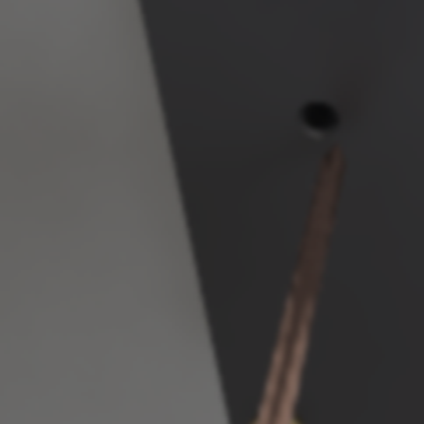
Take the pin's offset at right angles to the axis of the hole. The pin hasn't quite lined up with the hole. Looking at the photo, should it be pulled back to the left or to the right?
It should be pulled back to the left.

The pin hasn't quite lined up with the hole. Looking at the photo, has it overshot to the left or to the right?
It has overshot to the right.

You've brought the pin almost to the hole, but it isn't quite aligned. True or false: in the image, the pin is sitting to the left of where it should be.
False

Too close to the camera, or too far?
Too far.

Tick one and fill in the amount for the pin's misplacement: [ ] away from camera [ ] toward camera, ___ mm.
Away from camera, 1.3 mm
